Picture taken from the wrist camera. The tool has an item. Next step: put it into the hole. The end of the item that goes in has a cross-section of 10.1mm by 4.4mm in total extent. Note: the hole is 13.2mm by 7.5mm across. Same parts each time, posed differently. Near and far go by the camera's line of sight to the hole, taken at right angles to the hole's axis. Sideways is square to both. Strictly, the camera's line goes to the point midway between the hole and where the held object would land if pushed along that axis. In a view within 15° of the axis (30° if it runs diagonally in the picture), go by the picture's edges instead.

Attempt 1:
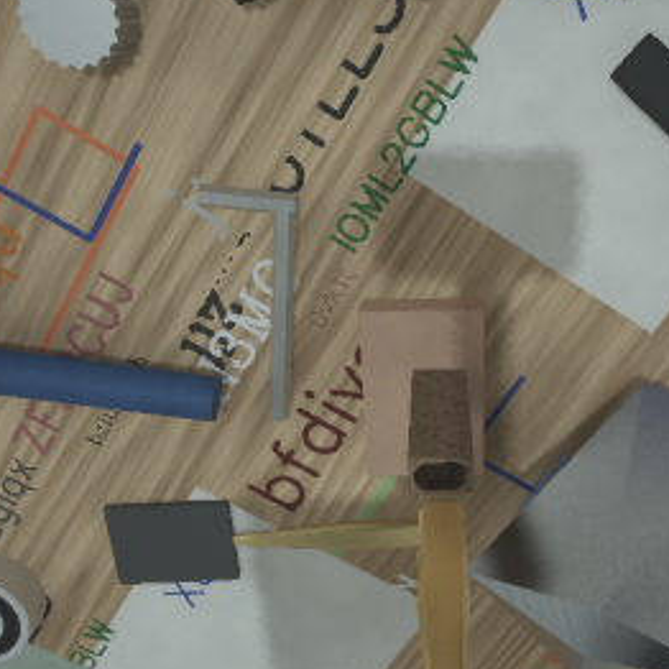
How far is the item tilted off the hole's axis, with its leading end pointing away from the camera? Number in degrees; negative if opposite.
0
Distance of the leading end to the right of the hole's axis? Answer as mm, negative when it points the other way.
0.0
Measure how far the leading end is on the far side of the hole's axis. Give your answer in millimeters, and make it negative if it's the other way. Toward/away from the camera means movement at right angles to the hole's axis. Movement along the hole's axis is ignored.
0.0
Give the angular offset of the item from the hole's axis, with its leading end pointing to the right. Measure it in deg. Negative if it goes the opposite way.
0
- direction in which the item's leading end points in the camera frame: [-0.05, -0.39, 0.92]
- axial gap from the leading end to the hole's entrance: 11.7 mm

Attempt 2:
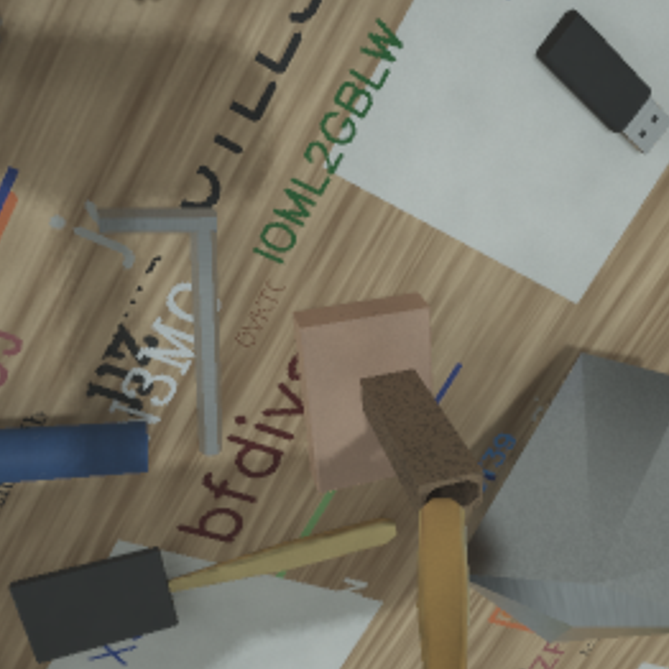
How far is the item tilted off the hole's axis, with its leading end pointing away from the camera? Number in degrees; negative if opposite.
13
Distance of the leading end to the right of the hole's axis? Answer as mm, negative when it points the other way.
-2.9
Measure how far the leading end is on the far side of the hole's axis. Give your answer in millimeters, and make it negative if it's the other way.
-3.5
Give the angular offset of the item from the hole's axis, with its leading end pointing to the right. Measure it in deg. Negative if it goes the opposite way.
15
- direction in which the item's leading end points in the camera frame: [-0.05, -0.39, 0.92]
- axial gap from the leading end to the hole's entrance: 3.9 mm

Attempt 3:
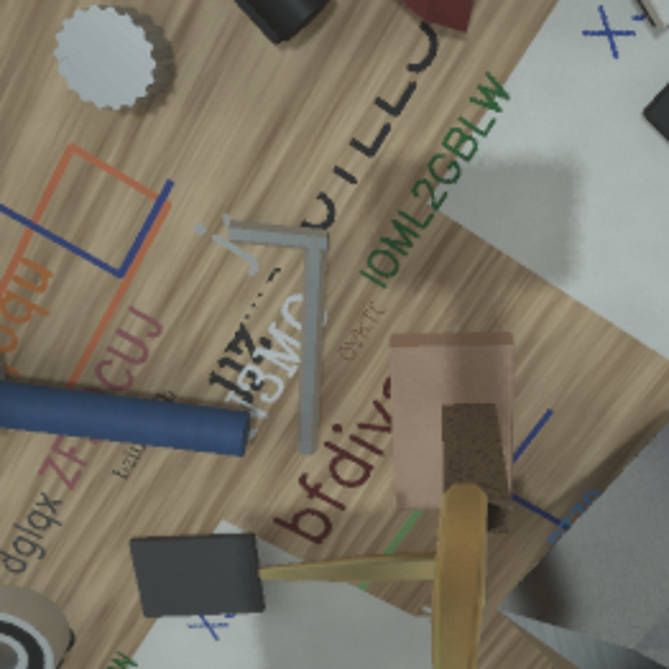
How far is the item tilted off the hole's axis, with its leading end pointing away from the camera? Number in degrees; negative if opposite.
-4
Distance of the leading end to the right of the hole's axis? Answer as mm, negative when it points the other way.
-2.3
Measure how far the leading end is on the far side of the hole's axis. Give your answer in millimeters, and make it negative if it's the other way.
-12.6
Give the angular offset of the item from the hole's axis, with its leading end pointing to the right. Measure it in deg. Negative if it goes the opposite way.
4
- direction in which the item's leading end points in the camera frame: [0.03, -0.46, 0.89]
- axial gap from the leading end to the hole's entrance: 7.3 mm

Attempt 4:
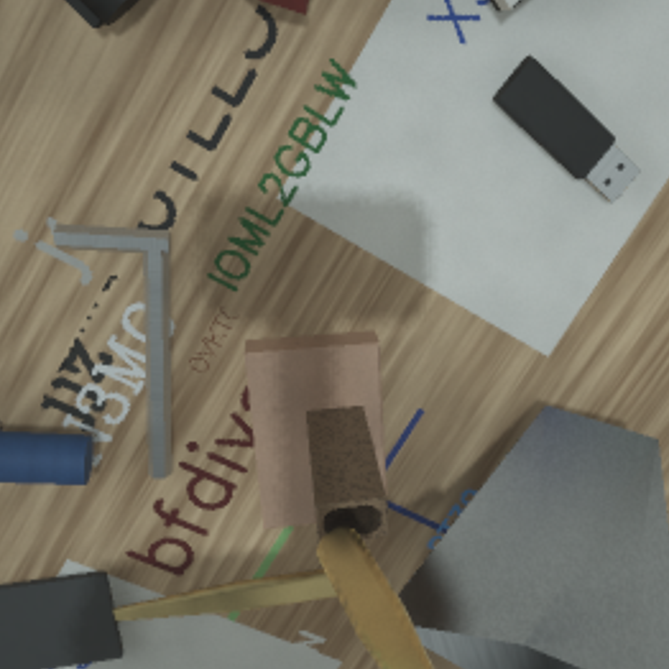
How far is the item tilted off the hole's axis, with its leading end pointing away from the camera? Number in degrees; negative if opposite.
2
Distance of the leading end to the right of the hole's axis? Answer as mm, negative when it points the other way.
-4.8
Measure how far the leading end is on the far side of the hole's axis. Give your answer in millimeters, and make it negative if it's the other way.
2.4
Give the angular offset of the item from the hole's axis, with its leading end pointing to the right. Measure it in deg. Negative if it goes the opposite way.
-12
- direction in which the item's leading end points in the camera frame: [-0.41, -0.28, 0.87]
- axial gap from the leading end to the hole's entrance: 0.8 mm

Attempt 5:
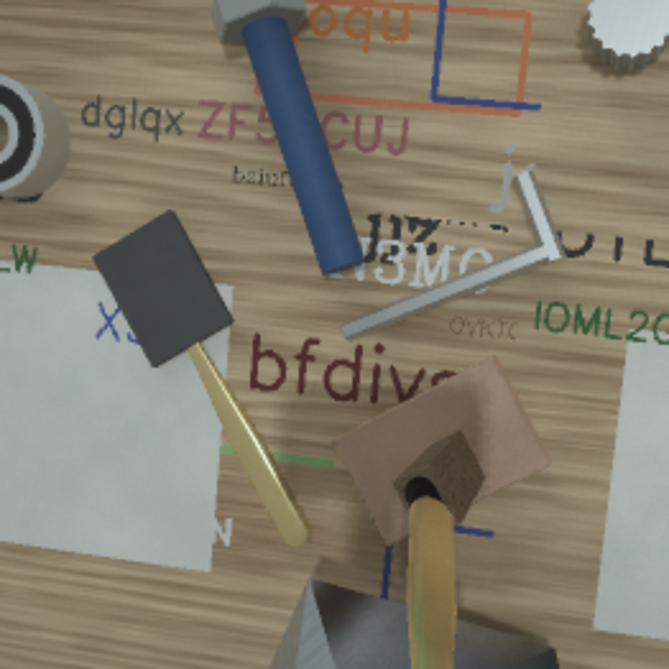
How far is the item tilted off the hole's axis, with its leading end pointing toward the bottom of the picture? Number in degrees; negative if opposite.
-19
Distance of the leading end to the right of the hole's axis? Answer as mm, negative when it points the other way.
1.9
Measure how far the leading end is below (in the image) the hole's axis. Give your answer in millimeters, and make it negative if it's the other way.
-0.9
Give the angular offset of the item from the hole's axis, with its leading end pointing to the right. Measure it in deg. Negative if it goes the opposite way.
-9
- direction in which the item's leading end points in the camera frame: [-0.05, -0.39, 0.92]
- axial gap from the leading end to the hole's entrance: 3.4 mm
